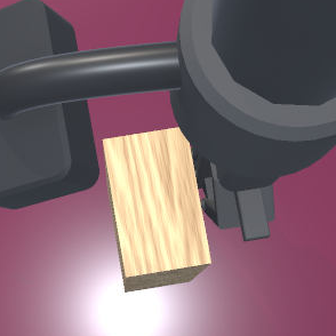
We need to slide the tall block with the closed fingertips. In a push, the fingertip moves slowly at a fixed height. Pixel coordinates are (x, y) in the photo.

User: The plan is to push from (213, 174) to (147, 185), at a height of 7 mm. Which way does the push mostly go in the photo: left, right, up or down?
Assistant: left

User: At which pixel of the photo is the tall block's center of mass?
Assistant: (151, 219)

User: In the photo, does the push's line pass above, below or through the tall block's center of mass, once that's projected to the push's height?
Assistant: Above it

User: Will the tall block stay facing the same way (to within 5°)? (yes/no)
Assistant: no
